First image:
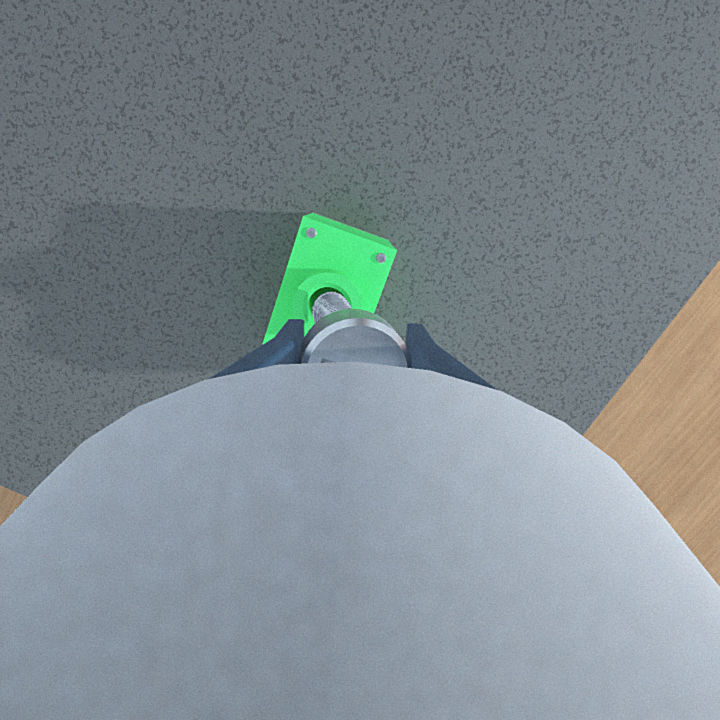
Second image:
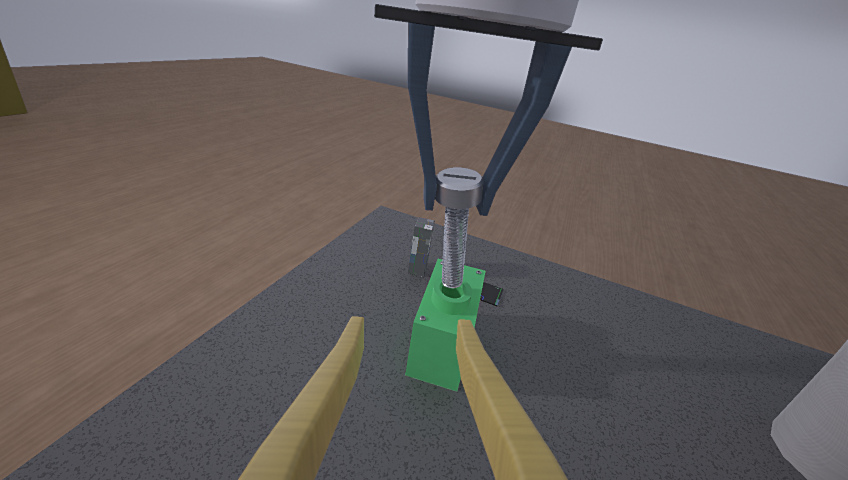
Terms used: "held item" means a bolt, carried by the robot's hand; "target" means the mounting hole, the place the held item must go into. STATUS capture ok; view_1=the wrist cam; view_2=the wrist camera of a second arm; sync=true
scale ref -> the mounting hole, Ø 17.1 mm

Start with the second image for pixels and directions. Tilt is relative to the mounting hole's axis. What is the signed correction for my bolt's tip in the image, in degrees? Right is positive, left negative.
-6°
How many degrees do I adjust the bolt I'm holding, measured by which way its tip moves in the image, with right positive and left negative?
-6°
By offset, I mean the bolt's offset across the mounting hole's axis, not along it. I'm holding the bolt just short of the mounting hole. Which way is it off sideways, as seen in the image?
Left.
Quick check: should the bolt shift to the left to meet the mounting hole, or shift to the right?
It should shift to the right.
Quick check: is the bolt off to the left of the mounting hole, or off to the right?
It's off to the left.
